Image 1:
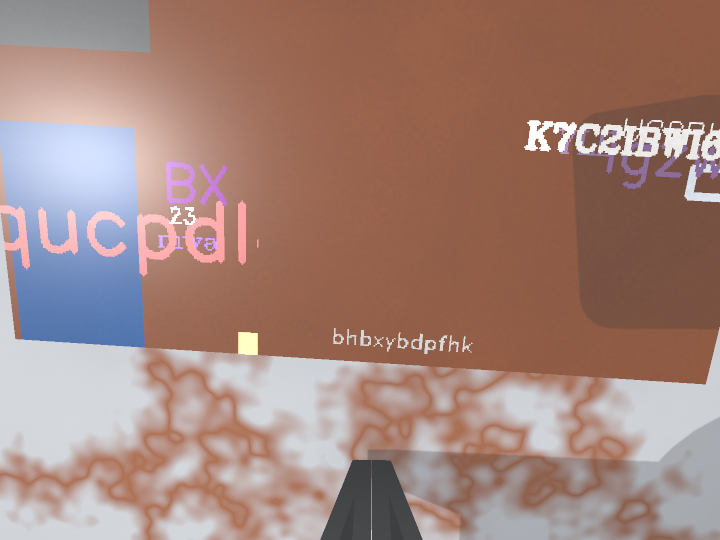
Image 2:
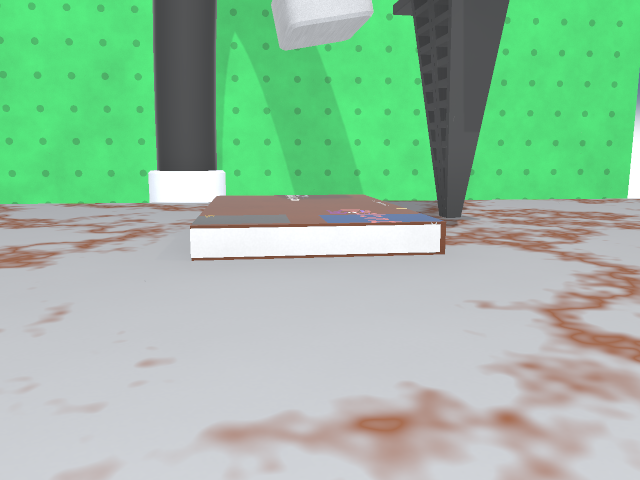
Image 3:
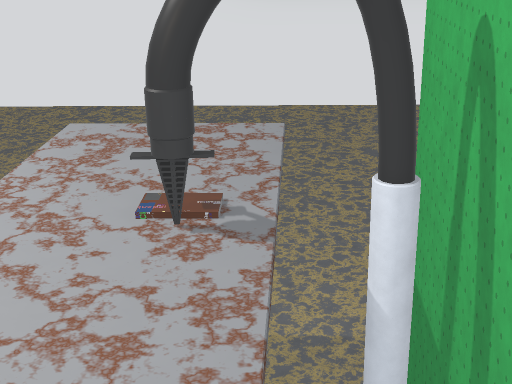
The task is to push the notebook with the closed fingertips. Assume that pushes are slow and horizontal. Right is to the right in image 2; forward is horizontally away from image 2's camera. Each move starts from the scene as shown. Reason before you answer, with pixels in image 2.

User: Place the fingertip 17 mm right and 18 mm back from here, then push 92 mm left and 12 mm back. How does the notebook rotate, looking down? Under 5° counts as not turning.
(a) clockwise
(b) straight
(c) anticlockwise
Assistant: Center of mass: (302, 217)
Path: (494, 220) to (303, 224)
Looking along the push, its line passes 15 mm left of the center of mass.
Pushing on the left turns it clockwise.
Answer: a

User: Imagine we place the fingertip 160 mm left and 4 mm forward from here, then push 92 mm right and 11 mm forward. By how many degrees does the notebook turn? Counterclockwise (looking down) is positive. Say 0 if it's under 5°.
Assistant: Center of mass: (302, 217)
Path: (145, 215) to (319, 213)
Looking along the push, its line passes 29 mm left of the center of mass.
Pushing on the left turns it clockwise.
Answer: -30
